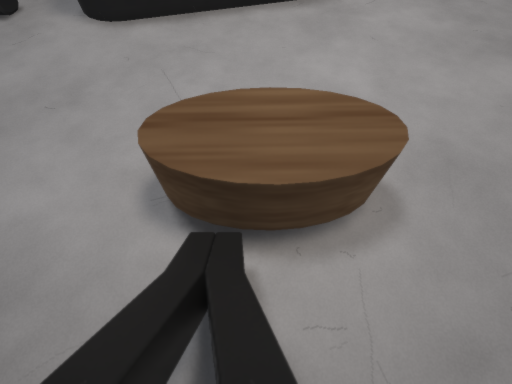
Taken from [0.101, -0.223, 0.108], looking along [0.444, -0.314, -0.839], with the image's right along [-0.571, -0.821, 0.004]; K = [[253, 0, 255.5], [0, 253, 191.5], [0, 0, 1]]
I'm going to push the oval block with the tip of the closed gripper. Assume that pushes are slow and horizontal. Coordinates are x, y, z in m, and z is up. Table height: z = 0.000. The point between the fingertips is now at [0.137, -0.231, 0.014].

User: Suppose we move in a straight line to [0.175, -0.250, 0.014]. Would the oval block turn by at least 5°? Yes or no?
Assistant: Yes

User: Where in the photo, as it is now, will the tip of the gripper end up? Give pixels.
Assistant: [212, 164]

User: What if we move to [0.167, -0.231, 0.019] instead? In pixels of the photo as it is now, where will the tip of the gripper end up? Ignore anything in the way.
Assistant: [179, 190]

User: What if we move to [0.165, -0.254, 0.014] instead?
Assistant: [229, 175]

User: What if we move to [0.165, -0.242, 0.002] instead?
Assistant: [211, 200]
